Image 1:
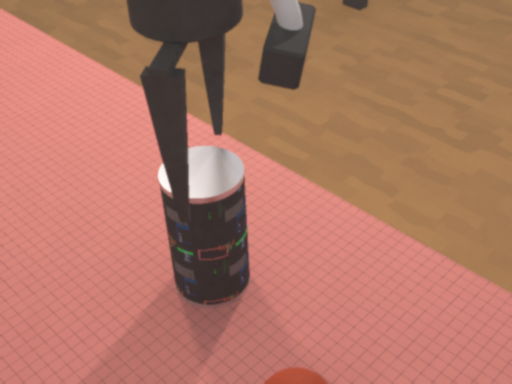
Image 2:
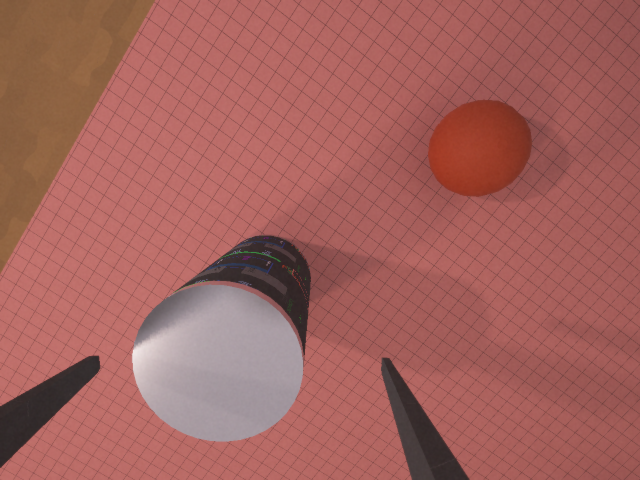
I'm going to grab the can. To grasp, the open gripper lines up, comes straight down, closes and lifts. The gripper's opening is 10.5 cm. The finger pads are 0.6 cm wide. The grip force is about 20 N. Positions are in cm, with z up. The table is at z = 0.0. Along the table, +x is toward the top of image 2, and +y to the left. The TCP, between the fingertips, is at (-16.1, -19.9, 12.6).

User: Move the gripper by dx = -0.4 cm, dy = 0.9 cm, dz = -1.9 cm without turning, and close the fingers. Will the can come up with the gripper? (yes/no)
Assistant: yes

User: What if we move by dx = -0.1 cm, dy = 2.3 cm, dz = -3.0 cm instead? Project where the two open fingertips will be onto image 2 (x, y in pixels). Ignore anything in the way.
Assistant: (92, 329) and (320, 330)

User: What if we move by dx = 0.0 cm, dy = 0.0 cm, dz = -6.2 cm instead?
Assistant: (172, 302) and (360, 303)

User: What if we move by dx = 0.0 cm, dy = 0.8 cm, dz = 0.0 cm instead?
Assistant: (79, 361) and (361, 363)

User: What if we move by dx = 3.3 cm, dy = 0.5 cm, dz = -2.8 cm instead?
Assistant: (122, 259) and (360, 261)

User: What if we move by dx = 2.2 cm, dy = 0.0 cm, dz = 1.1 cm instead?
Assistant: (69, 317) and (390, 320)

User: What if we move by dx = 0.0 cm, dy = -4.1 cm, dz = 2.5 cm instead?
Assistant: (182, 406) and (533, 408)
